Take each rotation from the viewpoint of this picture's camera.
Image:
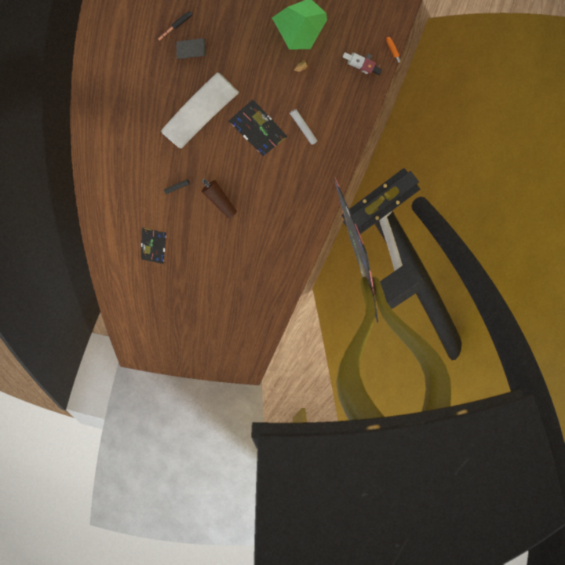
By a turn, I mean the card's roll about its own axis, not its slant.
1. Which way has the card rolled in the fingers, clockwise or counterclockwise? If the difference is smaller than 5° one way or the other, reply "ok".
Counterclockwise
